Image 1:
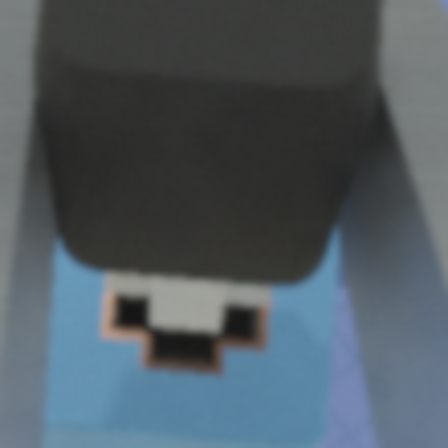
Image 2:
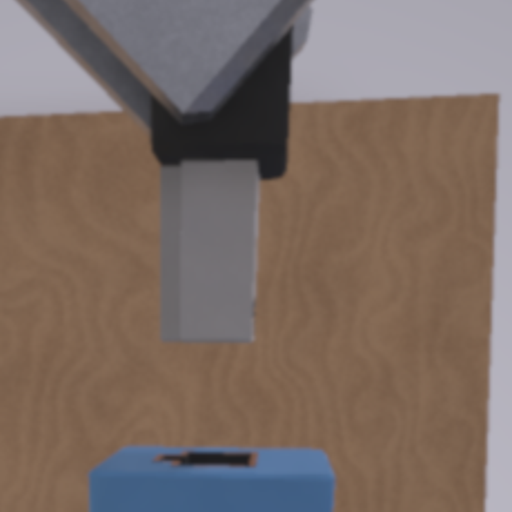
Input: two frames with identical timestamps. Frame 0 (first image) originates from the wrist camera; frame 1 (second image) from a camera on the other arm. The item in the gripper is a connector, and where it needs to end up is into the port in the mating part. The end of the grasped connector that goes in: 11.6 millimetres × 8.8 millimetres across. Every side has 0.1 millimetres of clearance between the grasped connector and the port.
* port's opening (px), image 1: (187, 294)
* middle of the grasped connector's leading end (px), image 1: (191, 257)
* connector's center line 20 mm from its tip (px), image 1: (197, 172)
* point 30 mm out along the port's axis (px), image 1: (197, 177)
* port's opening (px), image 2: (216, 459)
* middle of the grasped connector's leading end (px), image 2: (219, 342)
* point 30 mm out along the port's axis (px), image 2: (223, 119)
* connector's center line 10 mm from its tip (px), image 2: (221, 228)
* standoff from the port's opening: 11.1 mm
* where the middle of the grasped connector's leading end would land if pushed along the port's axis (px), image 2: (216, 459)
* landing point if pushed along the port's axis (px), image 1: (187, 294)
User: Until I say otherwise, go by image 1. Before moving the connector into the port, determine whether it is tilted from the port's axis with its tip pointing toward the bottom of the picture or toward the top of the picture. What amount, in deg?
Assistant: 0.1° down
